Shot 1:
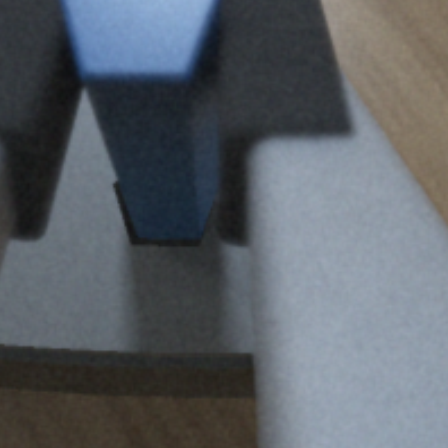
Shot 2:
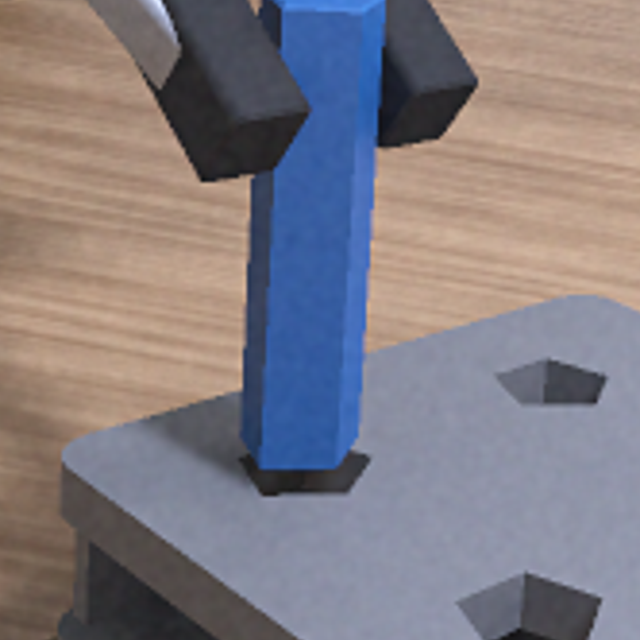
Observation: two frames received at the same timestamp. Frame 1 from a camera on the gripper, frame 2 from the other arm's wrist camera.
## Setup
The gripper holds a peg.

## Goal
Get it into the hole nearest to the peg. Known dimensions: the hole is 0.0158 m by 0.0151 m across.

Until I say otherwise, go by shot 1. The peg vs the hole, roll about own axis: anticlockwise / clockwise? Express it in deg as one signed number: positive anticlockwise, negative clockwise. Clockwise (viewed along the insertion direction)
0
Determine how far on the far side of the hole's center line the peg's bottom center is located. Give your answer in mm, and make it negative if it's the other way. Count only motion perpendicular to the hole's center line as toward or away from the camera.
-0.6
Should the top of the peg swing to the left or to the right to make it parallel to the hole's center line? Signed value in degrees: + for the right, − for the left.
0
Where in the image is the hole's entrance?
[166, 201]
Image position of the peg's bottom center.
[170, 199]
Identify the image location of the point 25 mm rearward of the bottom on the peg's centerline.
[159, 139]
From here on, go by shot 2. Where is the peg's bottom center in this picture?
[299, 448]
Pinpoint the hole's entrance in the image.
[305, 467]
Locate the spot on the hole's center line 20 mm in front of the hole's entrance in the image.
[314, 311]
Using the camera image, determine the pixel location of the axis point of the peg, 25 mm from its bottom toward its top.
[309, 251]
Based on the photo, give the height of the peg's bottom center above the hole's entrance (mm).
2.5 mm
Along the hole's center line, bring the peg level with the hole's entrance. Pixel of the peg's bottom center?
[298, 468]
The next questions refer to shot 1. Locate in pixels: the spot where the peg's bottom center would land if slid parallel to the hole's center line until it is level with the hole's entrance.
[171, 204]
